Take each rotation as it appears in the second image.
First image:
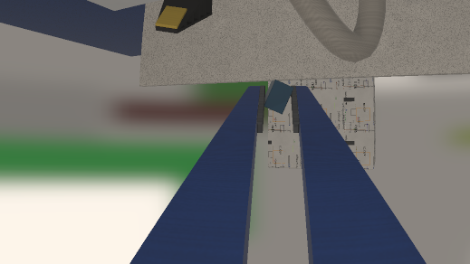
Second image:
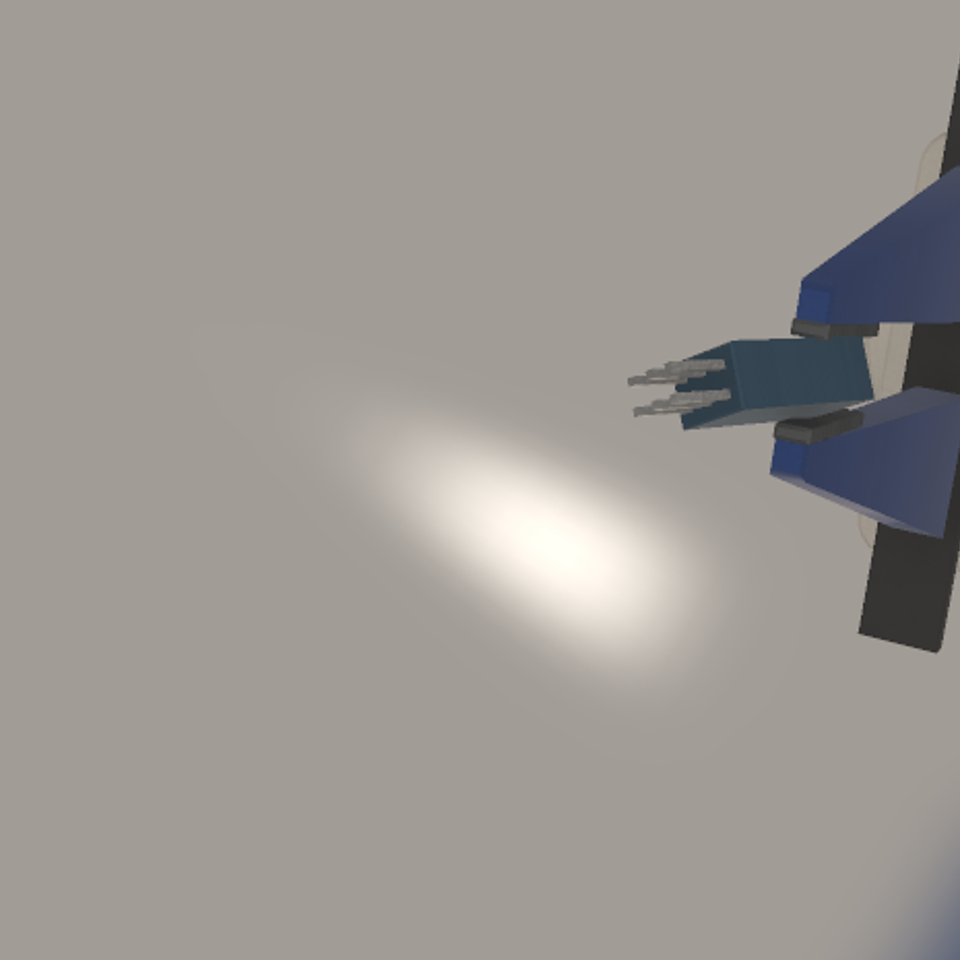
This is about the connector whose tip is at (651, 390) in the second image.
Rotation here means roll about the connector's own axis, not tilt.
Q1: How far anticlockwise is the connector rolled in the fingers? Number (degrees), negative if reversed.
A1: 24
